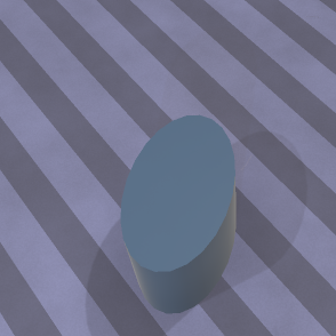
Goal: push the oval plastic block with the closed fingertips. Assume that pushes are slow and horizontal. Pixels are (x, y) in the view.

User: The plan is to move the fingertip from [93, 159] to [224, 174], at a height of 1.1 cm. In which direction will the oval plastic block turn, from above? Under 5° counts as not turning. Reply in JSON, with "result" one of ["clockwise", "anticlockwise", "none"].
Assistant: {"result": "clockwise"}
